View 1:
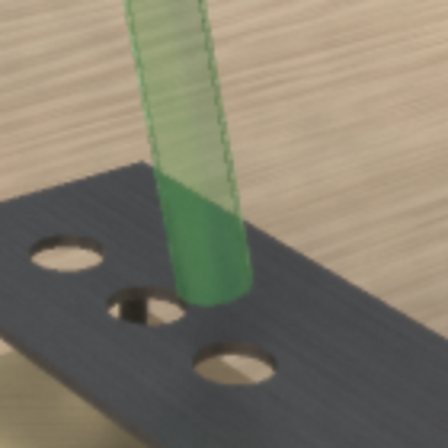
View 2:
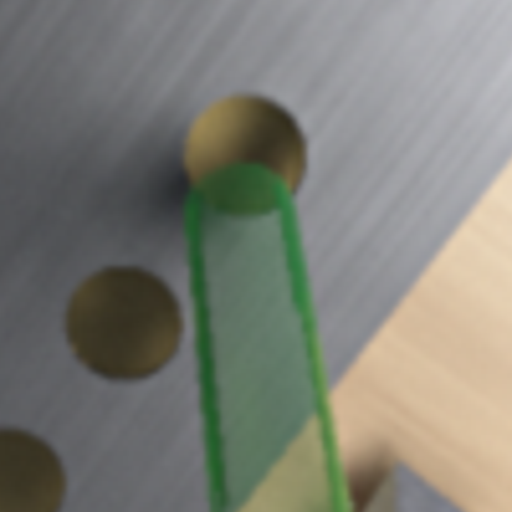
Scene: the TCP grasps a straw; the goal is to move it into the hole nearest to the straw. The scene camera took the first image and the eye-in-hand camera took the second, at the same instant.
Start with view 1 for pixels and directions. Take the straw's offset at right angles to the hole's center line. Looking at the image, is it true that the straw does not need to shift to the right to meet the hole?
No

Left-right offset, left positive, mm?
3 mm

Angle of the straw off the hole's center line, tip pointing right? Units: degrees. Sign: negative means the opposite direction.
+11

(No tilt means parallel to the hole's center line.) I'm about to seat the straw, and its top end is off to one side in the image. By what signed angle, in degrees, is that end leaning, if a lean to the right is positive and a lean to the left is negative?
-11°

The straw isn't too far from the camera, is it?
Yes, it is.
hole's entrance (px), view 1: (234, 362)
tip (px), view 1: (215, 287)
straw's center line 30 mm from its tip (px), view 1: (179, 85)
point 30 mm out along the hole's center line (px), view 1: (243, 167)
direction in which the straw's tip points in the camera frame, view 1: [0.15, 0.88, 0.45]
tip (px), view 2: (240, 216)
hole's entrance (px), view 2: (246, 156)
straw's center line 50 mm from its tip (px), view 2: (275, 483)
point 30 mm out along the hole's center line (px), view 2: (258, 224)
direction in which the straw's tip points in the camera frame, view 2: [-0.08, -0.61, 0.79]
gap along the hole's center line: 11 mm
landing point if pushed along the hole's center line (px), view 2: (236, 192)
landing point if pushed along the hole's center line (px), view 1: (212, 355)
